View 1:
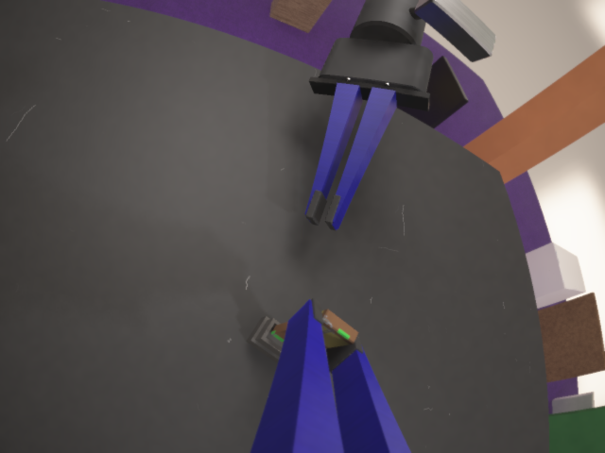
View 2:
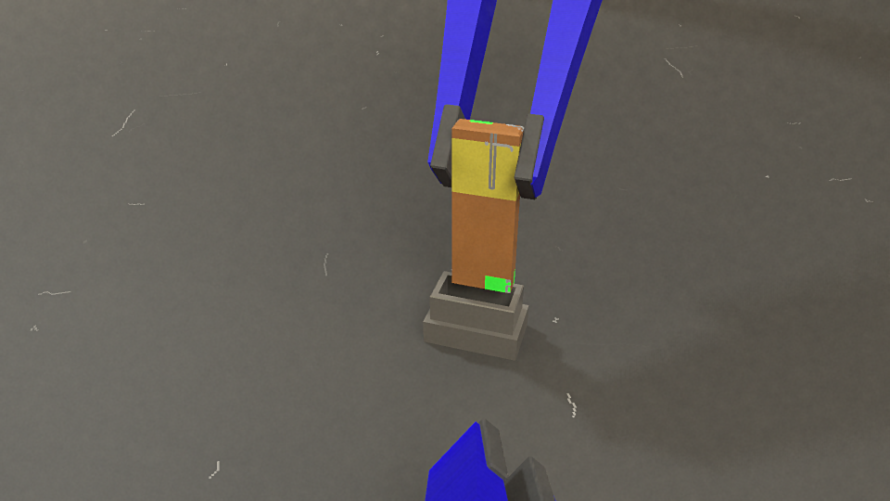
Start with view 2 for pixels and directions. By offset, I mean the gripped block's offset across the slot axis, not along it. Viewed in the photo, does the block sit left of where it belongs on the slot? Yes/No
No
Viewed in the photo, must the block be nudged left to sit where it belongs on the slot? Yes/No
Yes
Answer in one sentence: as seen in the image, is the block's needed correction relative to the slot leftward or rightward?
Its needed correction is leftward.
